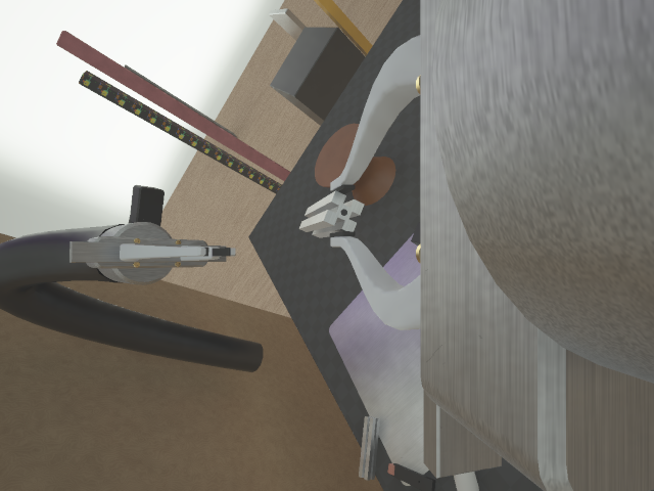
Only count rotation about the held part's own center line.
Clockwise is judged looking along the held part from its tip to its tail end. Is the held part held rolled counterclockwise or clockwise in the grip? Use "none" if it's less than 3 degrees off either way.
counterclockwise
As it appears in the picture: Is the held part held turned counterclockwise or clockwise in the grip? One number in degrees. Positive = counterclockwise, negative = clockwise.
-23
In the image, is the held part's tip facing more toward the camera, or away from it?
away
